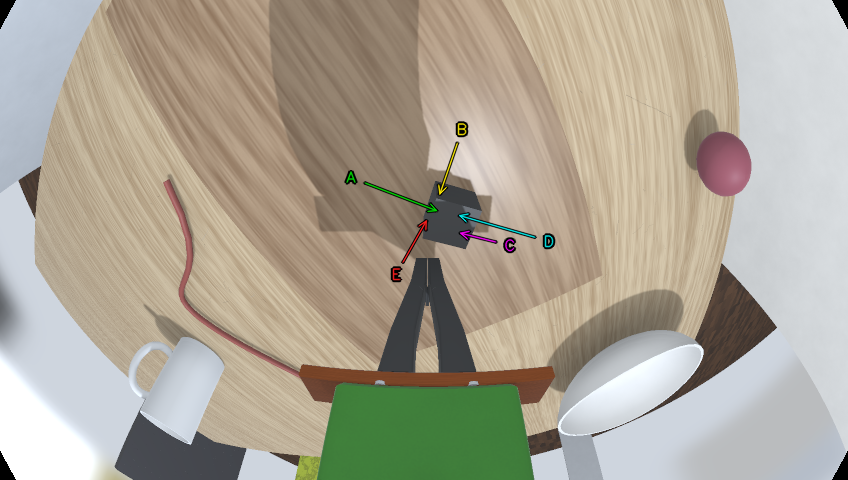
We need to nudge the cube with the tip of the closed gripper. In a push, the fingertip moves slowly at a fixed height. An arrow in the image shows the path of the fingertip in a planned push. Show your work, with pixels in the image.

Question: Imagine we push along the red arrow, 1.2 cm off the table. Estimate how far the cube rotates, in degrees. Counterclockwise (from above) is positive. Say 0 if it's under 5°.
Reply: Center of mass: (450, 214)
Path: (402, 262) to (426, 221)
Looking along the push, its line passes 1.0 cm left of the center of mass.
Pushing on the left turns it clockwise.
Answer: -27
